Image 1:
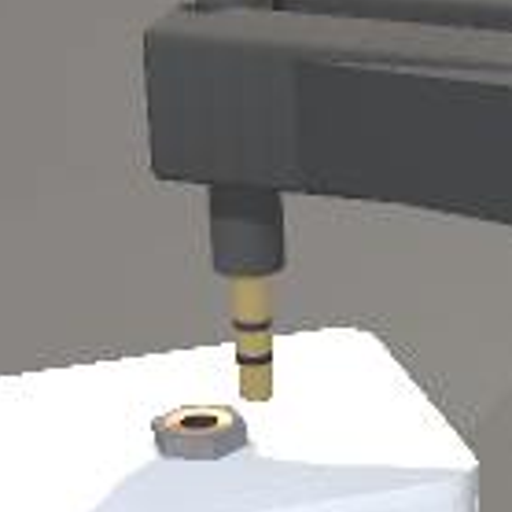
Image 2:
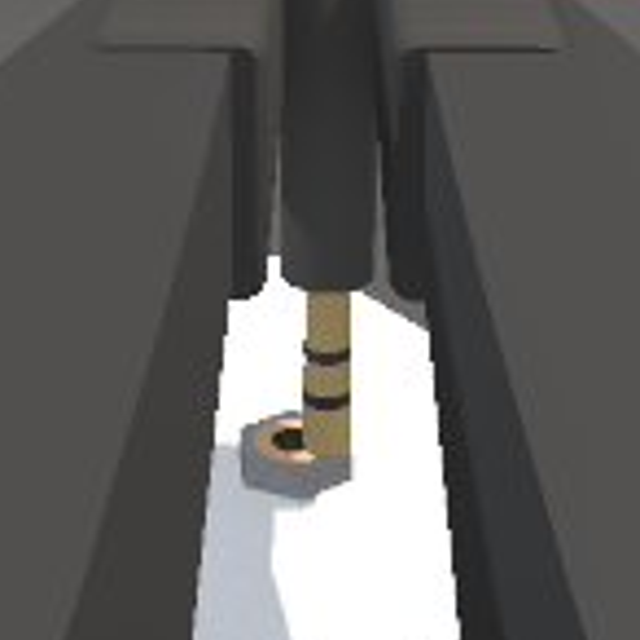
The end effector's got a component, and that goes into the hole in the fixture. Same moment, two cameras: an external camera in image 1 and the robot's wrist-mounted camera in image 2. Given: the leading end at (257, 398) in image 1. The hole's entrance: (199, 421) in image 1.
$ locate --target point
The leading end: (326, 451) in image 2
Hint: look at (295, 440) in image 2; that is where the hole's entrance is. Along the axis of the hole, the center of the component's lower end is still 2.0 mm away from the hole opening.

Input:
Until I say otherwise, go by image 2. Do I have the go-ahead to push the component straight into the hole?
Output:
No. Shift the component 2 mm left and 5 mm to the far side. Then push it straight in.
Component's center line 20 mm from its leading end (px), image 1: (245, 206)
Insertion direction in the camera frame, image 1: [-0.02, 0.91, 0.42]
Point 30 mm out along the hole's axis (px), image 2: (295, 64)
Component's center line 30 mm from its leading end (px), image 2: (328, 59)
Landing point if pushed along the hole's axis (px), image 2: (326, 476)
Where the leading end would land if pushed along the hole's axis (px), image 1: (258, 417)
